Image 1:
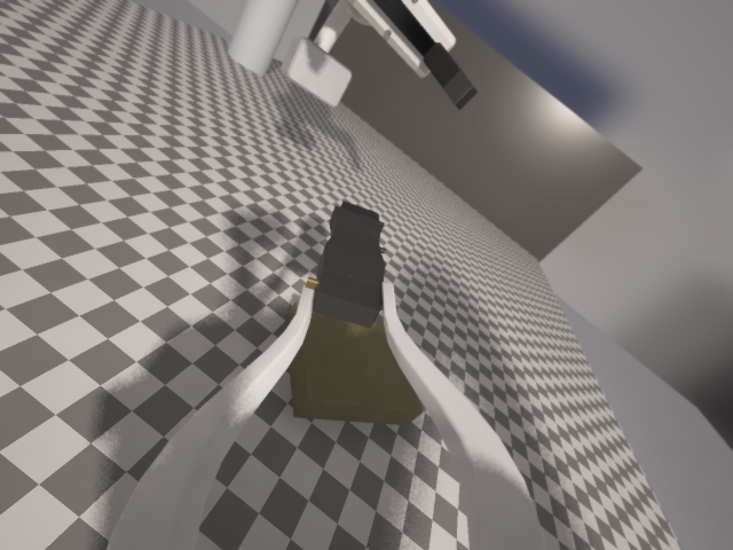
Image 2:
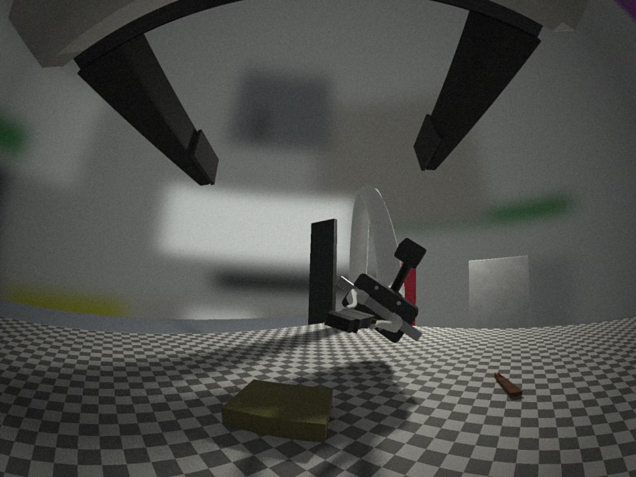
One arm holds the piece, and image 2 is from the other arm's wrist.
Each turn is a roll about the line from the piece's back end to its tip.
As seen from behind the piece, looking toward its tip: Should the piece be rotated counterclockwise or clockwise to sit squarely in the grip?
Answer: Counterclockwise
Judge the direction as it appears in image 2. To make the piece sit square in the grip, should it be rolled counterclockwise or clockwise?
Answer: Clockwise
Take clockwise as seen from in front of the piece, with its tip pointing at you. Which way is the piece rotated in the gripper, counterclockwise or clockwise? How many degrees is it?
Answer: 20 degrees counterclockwise
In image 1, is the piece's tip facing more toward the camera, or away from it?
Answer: Away
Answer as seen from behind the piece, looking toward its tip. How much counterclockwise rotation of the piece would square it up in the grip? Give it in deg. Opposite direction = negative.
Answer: 20
